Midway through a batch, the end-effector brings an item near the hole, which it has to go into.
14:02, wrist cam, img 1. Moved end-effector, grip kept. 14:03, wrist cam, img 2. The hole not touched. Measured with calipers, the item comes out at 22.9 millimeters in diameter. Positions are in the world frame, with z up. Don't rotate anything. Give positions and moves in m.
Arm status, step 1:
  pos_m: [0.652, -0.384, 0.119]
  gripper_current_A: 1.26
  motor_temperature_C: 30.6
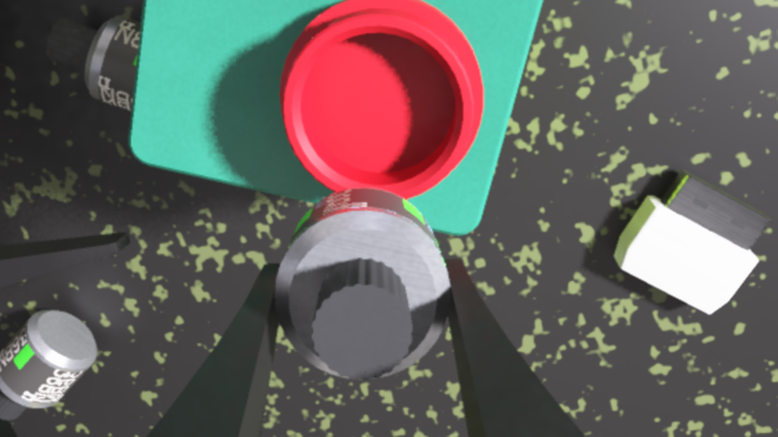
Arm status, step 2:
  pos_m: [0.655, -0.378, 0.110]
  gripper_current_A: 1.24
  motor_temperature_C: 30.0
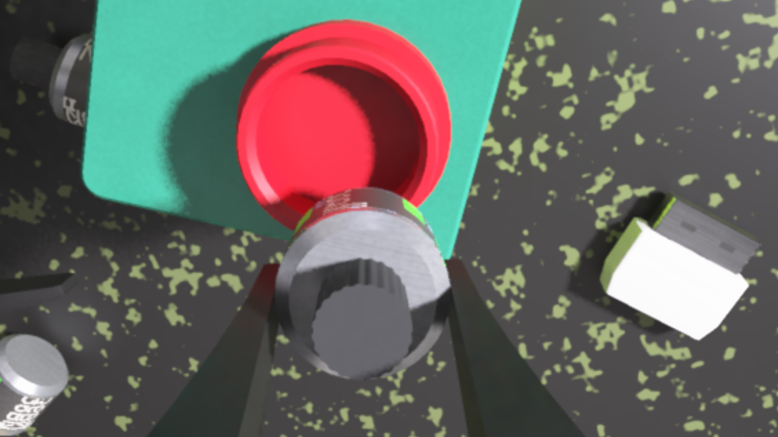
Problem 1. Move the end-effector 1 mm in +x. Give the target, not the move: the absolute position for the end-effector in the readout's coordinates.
[0.656, -0.378, 0.110]
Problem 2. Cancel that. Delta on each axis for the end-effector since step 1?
[0.003, 0.006, -0.009]
